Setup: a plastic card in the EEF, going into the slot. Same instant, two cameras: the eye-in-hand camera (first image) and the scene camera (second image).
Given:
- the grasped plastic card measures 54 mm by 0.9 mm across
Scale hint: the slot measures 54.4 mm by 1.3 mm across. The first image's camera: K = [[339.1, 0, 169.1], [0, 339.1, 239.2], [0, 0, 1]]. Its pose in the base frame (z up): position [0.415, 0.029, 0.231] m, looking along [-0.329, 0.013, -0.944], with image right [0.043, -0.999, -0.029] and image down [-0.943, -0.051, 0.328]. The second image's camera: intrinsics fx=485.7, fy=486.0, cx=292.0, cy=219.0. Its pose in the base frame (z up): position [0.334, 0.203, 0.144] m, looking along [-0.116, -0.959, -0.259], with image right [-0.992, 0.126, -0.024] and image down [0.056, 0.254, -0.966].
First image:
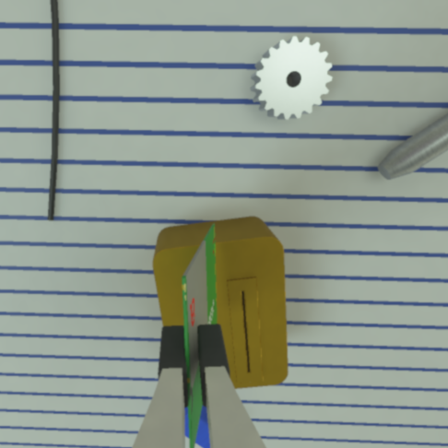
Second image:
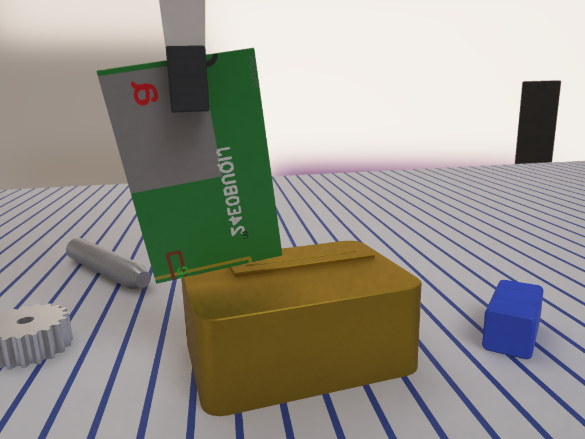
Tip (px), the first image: (215, 275)
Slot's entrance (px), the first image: (246, 334)
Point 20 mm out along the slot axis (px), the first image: (253, 357)
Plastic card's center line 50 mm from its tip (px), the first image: (203, 316)
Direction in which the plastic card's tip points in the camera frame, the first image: [0.22, -0.21, 0.95]
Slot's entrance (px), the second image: (302, 258)
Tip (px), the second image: (220, 269)
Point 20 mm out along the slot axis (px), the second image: (301, 217)
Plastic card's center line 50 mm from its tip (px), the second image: (197, 157)
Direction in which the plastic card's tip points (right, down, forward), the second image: [0.11, 0.89, 0.45]
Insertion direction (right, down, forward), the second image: [0.02, 0.97, 0.26]
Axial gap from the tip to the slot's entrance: 5.2 mm
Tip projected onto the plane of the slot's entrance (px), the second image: (221, 280)
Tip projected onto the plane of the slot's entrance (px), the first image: (214, 270)
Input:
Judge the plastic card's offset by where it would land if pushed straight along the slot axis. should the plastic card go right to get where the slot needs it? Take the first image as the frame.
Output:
yes
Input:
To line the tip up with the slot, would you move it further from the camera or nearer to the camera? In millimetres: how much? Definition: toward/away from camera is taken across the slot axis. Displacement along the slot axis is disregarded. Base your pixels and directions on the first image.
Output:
Further, 43.1 mm
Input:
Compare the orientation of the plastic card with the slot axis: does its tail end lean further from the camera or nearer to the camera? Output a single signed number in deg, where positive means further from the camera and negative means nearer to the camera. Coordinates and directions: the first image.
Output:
-9.7
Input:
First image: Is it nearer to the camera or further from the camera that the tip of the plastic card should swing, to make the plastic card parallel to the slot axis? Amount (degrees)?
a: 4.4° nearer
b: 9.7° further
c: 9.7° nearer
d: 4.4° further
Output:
c
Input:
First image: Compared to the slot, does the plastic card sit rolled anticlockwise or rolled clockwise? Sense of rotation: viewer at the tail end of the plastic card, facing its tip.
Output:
Clockwise
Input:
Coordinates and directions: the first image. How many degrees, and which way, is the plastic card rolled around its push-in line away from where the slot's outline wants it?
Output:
4.2° clockwise.
